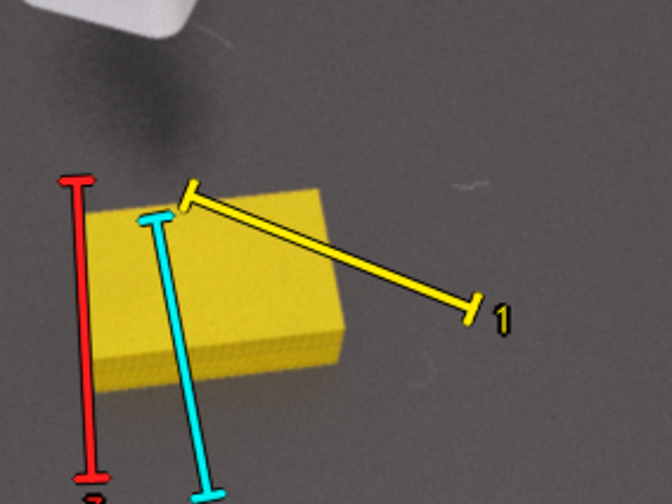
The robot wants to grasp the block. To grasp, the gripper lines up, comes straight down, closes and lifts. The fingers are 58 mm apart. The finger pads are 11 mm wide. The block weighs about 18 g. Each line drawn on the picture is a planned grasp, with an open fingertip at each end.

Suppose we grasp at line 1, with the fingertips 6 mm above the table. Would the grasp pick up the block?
No.
